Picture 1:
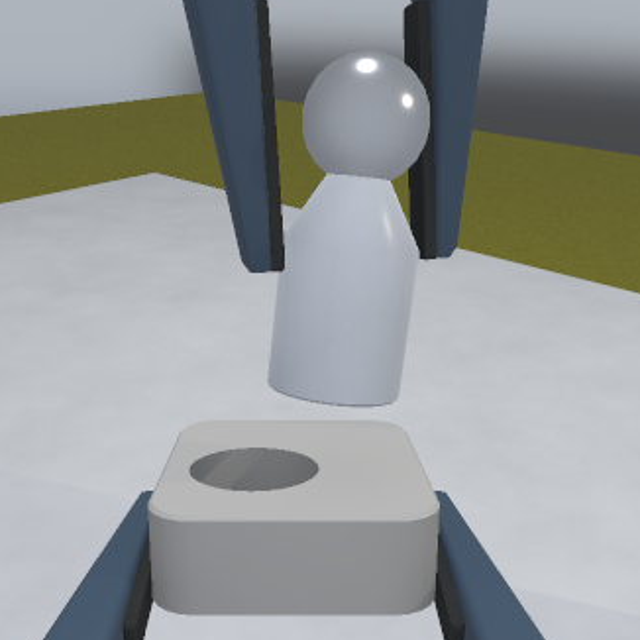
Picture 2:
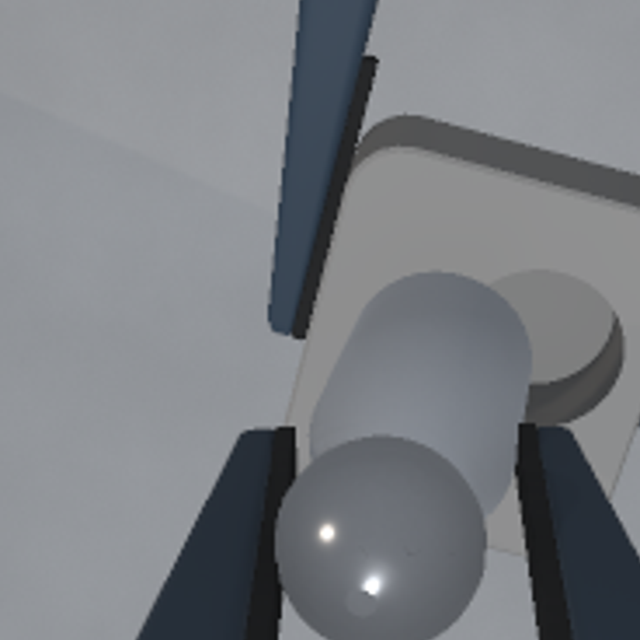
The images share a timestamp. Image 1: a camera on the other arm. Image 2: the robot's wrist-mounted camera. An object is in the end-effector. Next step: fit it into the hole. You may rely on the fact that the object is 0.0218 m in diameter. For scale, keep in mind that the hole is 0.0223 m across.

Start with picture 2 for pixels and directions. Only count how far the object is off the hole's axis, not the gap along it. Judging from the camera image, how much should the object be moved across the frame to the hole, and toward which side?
12 mm toward the right
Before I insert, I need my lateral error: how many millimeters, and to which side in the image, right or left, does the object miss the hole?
12 mm, left
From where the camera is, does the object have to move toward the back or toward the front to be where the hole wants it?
back
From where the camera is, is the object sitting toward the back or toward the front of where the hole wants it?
front
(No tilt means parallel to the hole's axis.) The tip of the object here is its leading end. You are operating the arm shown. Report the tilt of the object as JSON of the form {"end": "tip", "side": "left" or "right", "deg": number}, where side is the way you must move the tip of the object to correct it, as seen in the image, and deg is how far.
{"end": "tip", "side": "left", "deg": 6}
